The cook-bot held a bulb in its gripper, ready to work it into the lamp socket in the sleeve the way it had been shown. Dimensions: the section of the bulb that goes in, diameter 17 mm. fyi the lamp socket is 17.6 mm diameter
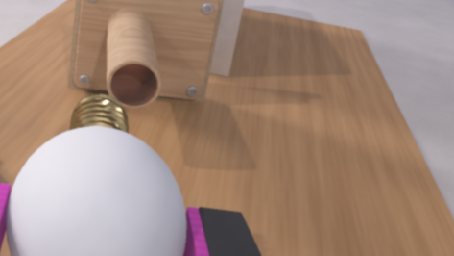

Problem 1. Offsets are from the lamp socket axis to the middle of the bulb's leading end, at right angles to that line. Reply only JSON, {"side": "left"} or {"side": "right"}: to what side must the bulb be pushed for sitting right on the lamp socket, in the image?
{"side": "right"}
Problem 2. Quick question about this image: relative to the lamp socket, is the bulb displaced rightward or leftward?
It's displaced leftward.
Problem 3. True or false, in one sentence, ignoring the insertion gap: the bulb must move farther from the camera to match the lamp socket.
True, it must move farther from the camera.
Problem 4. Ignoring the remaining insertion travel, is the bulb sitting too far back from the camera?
No.
